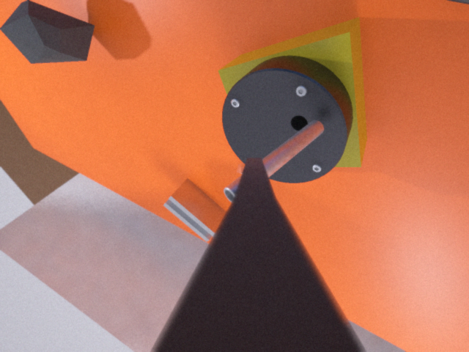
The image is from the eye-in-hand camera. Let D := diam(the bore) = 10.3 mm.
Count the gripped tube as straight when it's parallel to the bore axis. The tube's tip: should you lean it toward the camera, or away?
away
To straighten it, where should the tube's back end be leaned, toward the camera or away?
It should be leaned toward the camera.
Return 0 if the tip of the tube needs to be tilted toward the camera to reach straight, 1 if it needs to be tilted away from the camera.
1
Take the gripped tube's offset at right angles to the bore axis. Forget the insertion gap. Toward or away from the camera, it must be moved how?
Away from the camera
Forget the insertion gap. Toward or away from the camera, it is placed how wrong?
Too much toward the camera
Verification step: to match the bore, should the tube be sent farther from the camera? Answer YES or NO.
YES
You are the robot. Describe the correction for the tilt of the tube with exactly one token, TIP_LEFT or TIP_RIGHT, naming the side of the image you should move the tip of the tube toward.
TIP_LEFT
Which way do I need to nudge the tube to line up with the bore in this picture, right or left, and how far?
Left, 9.8 mm
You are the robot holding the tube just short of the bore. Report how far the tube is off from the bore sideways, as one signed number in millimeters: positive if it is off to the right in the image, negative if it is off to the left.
+9.8 mm
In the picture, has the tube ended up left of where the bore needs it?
No
